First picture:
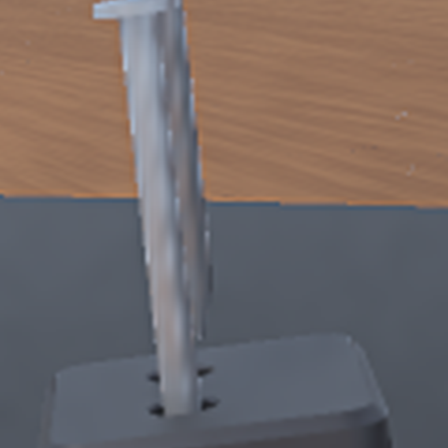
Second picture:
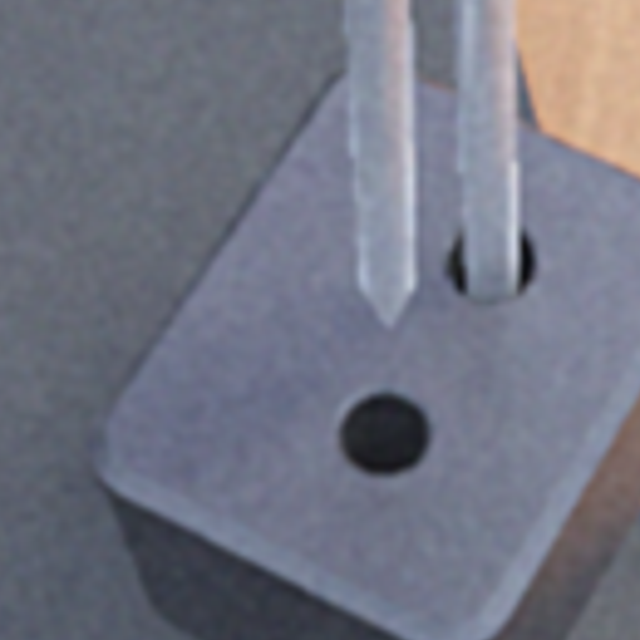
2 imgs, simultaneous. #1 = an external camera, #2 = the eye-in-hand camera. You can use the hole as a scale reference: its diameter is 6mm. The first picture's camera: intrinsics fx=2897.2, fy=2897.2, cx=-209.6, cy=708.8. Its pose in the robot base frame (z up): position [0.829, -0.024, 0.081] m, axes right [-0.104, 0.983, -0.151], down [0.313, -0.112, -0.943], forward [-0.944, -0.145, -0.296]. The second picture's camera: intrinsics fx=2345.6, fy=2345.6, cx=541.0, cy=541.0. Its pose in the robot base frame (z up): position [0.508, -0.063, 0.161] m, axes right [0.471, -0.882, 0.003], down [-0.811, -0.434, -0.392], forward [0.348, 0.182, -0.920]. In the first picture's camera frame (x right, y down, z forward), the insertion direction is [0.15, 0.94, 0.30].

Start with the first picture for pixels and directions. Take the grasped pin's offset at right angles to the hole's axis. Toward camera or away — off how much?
5 mm toward the camera.
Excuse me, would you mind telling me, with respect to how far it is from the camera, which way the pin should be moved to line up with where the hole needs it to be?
Farther from the camera
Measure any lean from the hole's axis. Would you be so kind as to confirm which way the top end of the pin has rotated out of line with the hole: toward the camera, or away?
Toward
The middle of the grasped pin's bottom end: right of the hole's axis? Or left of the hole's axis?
right
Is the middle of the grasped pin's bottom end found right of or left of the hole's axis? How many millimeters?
right, 2 mm
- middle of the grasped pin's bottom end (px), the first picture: (201, 338)
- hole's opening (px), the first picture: (179, 373)
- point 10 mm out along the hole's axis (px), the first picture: (167, 267)
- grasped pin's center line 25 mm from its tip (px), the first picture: (170, 63)
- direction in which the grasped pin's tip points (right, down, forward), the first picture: [0.16, 0.92, 0.36]
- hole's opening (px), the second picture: (384, 431)
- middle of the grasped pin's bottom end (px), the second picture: (389, 323)
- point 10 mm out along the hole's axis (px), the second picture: (374, 358)
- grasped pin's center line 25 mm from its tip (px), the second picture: (379, 77)
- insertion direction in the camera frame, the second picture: [0.00, 0.39, 0.92]
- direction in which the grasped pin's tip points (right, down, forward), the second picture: [-0.04, 0.45, 0.89]
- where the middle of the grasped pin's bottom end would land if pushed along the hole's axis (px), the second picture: (392, 352)
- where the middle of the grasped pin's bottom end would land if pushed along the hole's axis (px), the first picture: (206, 381)
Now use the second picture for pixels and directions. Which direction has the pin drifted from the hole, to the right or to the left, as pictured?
It has drifted to the right.
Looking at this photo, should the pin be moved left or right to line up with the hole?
It should be moved left.
